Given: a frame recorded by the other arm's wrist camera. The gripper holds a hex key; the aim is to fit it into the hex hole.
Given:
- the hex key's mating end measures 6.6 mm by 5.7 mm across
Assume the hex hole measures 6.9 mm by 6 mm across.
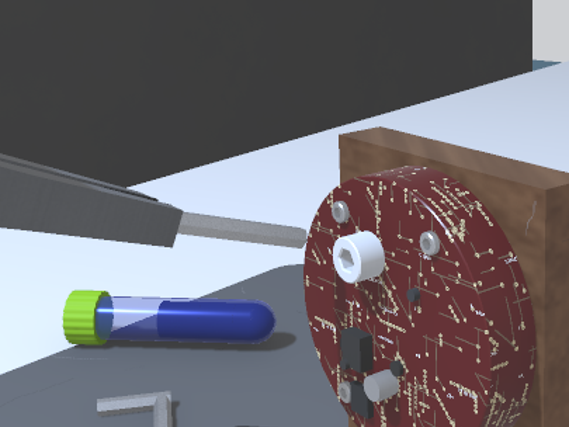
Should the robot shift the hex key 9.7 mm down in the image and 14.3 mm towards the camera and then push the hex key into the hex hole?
Not yet. Tilt the hex key's rear end 17° down in the image and 8° away from the camera, pivoting on its leading end. Then make that move, and slide it straight in.

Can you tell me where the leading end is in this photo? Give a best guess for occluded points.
(301, 238)

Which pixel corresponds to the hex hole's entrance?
(345, 260)

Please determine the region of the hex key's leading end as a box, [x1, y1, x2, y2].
[295, 228, 308, 248]

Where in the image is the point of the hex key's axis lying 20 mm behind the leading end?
(246, 231)

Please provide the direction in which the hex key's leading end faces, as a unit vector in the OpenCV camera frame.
[0.72, 0.15, 0.67]

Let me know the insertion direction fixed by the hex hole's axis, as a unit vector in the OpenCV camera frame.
[0.76, -0.16, 0.62]

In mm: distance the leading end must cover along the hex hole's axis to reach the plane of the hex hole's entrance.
3.6 mm

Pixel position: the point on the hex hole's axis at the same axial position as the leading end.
(335, 263)

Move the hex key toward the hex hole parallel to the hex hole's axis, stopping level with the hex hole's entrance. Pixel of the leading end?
(311, 235)

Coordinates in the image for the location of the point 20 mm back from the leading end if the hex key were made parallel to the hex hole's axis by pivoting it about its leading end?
(244, 253)

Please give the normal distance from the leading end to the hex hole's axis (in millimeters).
17.3
